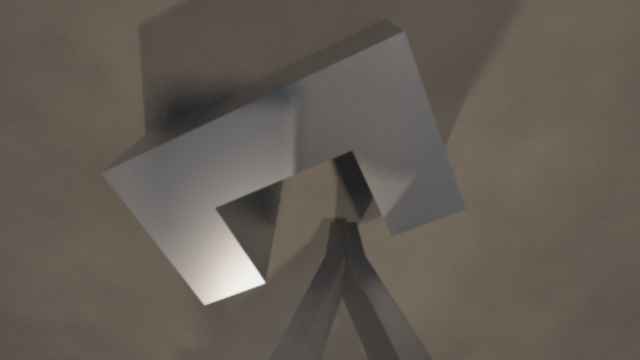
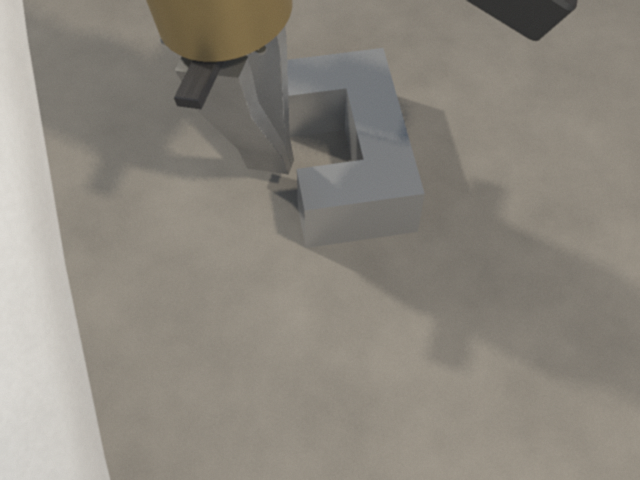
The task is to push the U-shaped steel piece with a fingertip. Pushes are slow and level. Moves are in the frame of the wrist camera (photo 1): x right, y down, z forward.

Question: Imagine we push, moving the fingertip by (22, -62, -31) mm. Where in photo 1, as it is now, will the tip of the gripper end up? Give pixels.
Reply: (416, 65)

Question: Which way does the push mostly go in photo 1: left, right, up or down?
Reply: up

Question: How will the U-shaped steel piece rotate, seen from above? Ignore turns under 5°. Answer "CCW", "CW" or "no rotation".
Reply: CCW
